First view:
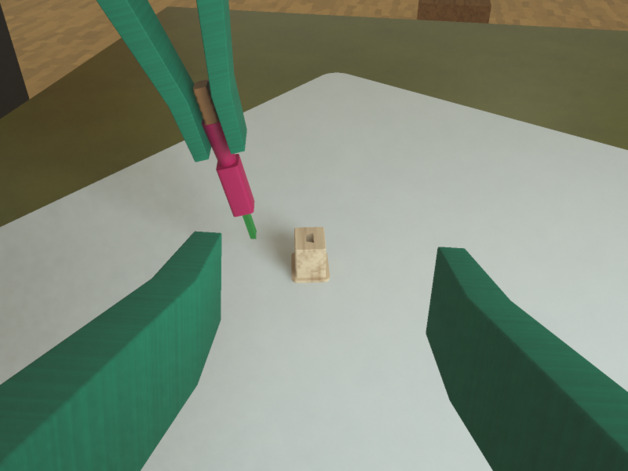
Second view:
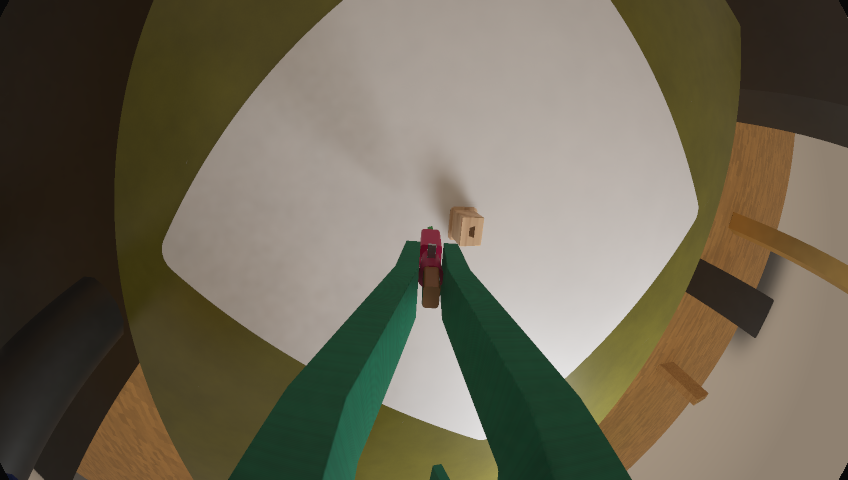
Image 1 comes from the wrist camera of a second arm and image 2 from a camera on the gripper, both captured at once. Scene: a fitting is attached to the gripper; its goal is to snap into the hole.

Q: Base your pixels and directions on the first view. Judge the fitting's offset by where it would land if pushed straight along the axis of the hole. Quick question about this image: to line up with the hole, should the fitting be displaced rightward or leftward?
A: It should be displaced rightward.
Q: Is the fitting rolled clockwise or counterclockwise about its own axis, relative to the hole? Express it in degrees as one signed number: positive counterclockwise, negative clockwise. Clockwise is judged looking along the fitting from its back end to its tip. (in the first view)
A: 0
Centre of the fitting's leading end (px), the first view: (253, 235)
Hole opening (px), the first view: (309, 238)
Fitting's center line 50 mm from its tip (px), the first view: (222, 146)
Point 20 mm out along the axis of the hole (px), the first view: (309, 204)
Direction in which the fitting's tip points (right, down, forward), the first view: [0.22, 0.79, 0.57]
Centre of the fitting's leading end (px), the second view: (429, 231)
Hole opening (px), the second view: (471, 231)
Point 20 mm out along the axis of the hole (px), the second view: (484, 242)
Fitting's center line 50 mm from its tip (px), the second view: (430, 264)
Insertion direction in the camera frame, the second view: [-0.20, -0.34, 0.92]
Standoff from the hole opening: 1.6 mm
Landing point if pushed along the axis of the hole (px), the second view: (429, 230)
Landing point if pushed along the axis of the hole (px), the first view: (253, 238)
